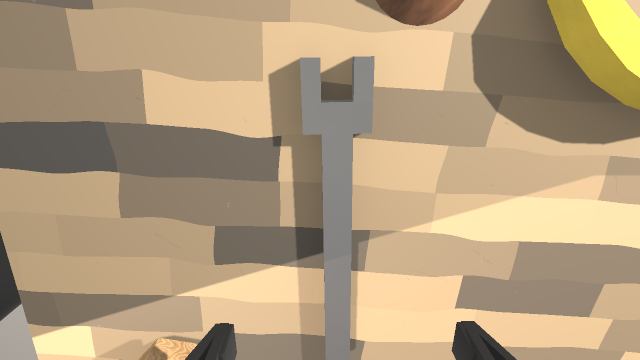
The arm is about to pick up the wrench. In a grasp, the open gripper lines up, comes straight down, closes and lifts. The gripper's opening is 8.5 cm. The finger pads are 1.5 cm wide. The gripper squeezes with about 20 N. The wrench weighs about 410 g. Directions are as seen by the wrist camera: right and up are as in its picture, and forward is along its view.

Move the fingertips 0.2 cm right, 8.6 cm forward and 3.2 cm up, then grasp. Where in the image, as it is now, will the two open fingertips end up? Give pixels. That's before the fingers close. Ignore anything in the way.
[273, 225] and [404, 224]

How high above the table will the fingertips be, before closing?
1.3 cm

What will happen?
The fingers miss it, and close on air.
